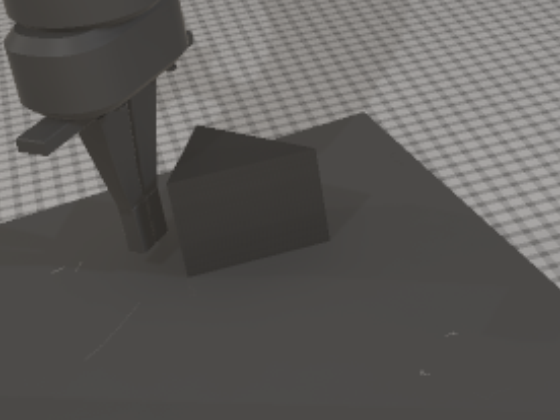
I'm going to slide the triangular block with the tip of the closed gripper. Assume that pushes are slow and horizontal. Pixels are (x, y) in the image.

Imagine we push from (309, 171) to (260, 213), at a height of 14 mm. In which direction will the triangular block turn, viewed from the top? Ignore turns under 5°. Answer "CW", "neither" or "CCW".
CW
